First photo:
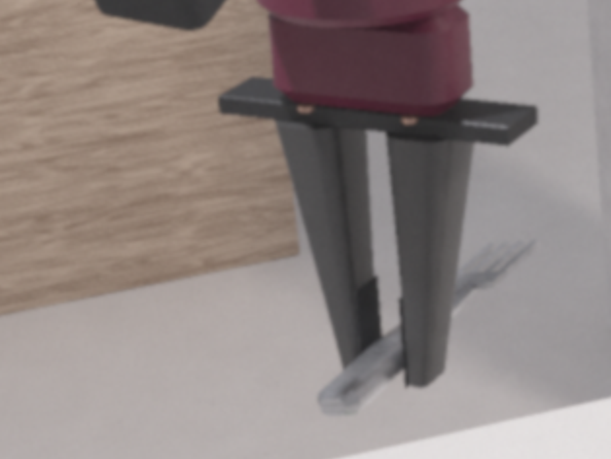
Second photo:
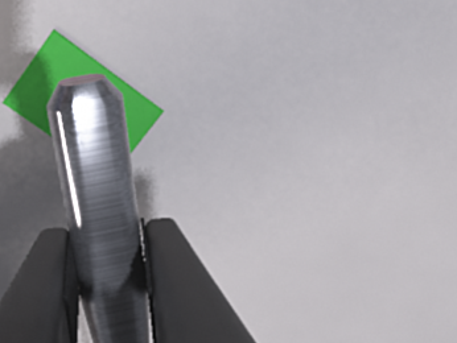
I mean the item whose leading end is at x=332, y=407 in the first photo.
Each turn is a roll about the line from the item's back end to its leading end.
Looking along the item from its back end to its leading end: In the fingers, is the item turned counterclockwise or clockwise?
clockwise
